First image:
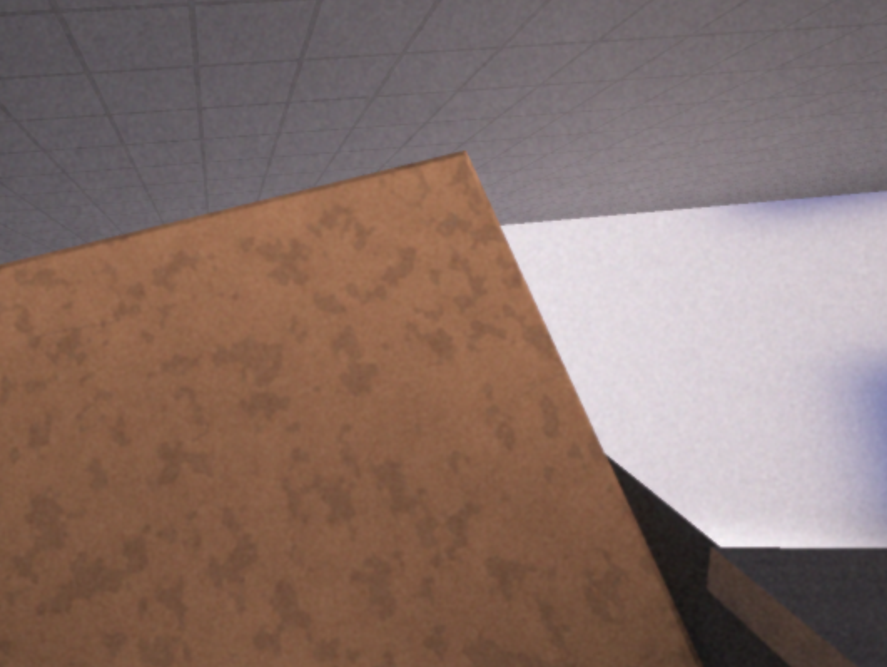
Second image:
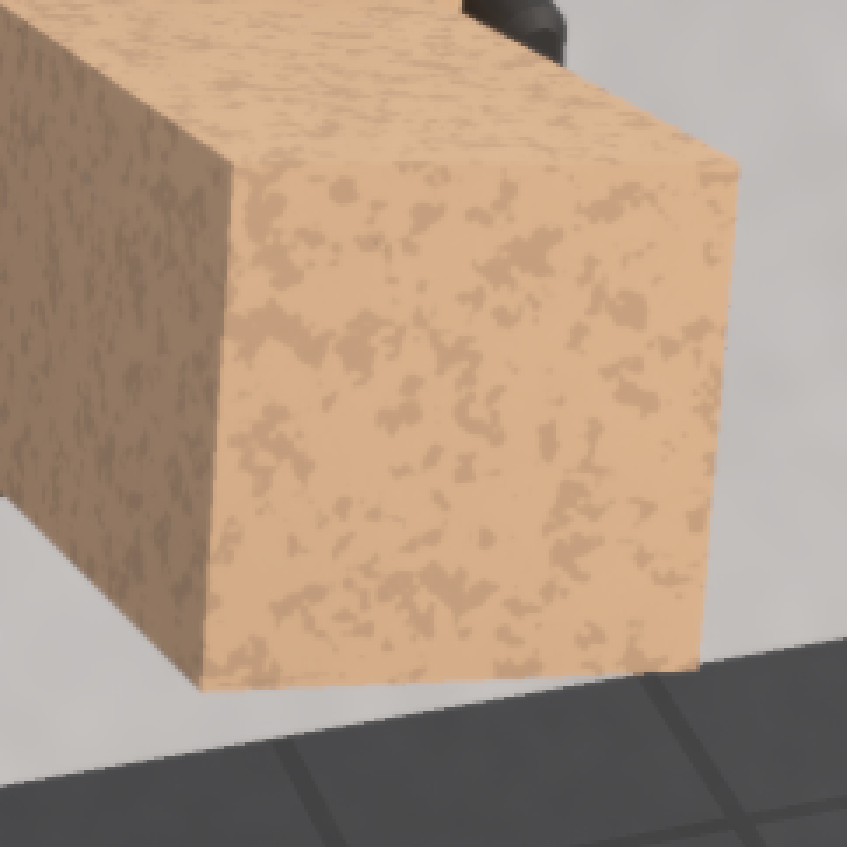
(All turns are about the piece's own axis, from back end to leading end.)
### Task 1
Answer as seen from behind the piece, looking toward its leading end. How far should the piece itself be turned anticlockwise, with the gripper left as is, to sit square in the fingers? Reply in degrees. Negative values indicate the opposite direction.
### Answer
-15
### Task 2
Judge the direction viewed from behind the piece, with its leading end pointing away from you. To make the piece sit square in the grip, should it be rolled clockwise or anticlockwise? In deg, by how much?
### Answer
clockwise, 15°
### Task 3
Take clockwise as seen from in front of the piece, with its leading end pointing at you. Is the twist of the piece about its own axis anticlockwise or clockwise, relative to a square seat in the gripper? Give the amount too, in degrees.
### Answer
clockwise, 15°
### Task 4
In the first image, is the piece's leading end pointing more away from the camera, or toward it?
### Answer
away
